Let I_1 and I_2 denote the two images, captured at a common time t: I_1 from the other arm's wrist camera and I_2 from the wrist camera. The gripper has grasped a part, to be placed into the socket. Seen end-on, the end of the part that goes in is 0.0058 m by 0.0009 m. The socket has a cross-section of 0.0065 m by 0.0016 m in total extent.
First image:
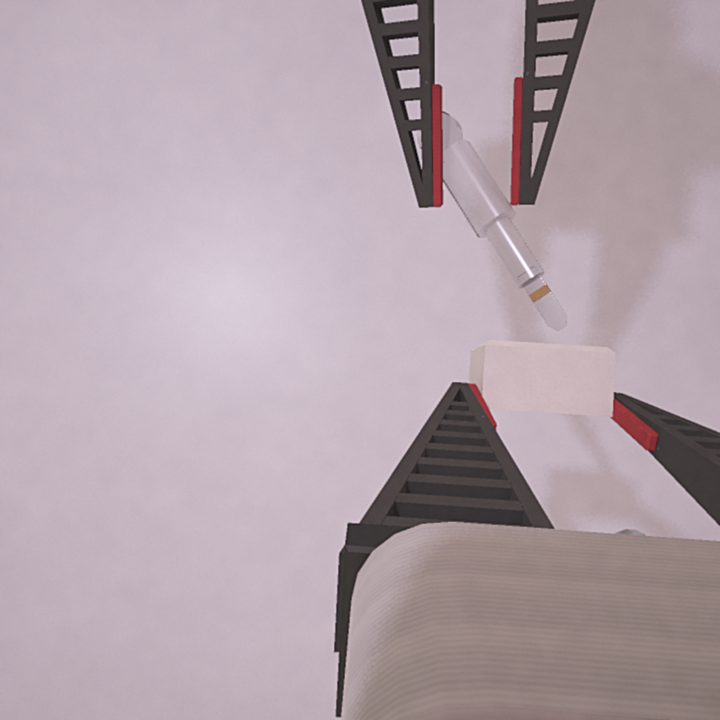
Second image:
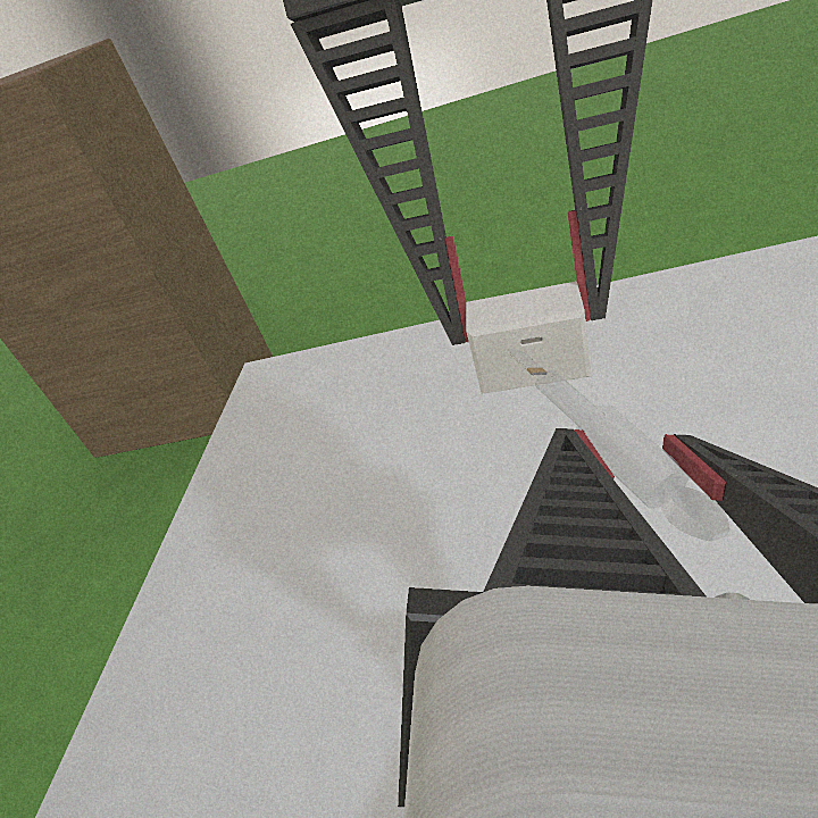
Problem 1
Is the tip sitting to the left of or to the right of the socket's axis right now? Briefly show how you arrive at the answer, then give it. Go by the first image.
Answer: Tip at (562, 328), socket at (539, 344)
Gap along the axis ≈ 4.7 mm
Pushed straight in, it lands at (561, 345)
Its miss has a component of 22.4 px to the right
Scale that way ≈ 3.77 px/mm
Offset = 22.4 / 3.77 = 5.9 mm
Answer: Right
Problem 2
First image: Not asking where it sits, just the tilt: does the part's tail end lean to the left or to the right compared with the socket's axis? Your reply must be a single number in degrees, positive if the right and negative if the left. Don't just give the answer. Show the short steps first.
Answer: Tip at (562, 328)
50 mm back along its center line: (472, 186)
If it were straight, that would be at (570, 152)
The difference has a component of 97.5 px to the left
At about 3.57 px/mm, that's 97.5 / 3.57 = 27.3 mm
Its tail end leans asin(27.3 / 50) = 33° that way, so its tip points to the right
Answer: -33
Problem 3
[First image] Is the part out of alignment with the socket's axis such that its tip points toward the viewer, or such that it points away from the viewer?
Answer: Toward
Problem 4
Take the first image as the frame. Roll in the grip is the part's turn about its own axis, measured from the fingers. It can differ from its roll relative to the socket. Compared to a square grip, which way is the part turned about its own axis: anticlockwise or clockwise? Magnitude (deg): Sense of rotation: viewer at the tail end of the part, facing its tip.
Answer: Clockwise, 19 degrees
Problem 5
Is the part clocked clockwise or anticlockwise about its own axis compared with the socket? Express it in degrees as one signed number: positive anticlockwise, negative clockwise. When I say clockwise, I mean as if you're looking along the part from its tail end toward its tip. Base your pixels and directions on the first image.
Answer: -33
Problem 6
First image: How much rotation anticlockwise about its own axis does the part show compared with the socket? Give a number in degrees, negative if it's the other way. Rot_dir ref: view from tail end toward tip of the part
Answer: -33
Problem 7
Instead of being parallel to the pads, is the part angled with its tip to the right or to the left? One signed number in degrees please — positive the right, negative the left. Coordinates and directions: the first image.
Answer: 33
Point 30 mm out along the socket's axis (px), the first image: (544, 239)
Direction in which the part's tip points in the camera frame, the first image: [0.45, 0.86, -0.24]
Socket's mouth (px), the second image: (531, 341)
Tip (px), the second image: (512, 349)
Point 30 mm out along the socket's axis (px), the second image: (540, 403)
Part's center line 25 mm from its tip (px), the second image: (566, 398)
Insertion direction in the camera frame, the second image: [0.07, -0.62, 0.78]
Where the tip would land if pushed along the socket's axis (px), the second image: (511, 340)
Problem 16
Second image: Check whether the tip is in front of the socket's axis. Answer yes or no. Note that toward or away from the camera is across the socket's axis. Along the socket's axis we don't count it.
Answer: Yes
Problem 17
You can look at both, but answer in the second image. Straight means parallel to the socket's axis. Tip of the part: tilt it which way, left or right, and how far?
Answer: 32° to the right
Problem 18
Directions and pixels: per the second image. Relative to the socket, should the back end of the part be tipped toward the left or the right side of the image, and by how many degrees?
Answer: Toward the left side, 32 degrees
